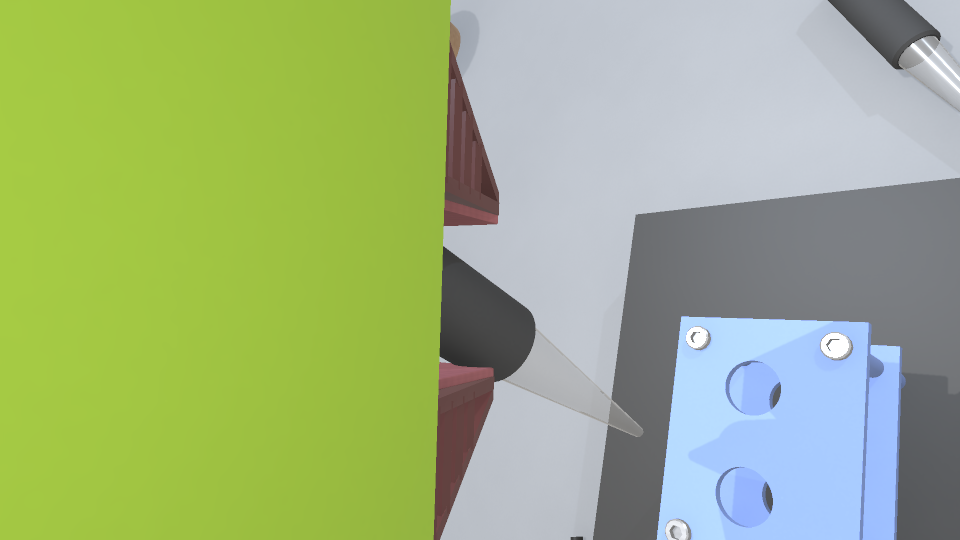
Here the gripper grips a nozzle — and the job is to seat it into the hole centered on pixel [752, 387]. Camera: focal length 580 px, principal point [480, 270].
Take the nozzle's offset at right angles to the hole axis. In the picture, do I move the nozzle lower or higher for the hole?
Move it higher in the picture.
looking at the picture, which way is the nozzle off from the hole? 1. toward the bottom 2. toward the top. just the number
1
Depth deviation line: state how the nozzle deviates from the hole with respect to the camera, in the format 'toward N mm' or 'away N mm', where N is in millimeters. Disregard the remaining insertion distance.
away 15.5 mm
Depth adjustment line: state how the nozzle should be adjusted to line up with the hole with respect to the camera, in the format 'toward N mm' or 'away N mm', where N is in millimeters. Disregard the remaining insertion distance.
toward 15.5 mm
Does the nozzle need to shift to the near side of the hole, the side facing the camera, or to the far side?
near
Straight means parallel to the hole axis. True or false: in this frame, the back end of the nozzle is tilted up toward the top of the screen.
True
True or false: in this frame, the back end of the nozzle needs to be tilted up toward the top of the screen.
False
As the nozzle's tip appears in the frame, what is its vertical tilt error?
Tip tilted down
